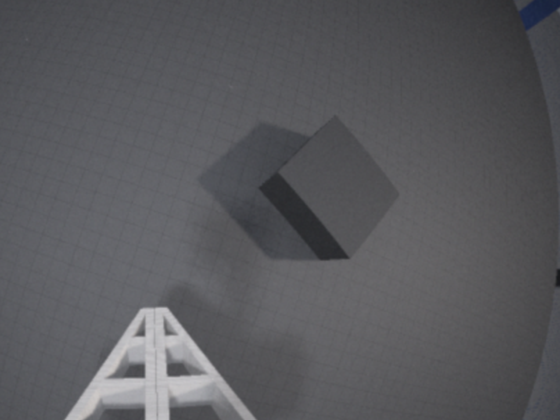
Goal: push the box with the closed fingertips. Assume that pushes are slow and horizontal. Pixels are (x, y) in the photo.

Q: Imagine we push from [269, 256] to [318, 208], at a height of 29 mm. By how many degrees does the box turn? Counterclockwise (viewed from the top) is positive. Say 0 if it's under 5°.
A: 0
